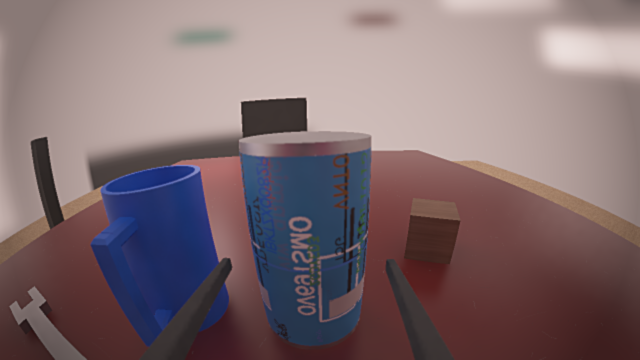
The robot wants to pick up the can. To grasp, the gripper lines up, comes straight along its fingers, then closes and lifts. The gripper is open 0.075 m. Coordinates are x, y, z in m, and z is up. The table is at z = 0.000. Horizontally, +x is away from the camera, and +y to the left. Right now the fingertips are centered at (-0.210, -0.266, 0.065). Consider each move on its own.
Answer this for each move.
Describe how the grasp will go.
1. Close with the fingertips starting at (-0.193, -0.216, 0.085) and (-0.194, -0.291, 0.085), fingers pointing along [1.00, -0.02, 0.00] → A finger hits the can on the way in.
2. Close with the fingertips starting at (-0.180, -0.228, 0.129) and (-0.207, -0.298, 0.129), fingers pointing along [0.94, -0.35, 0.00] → The fingers miss it, and close on air.
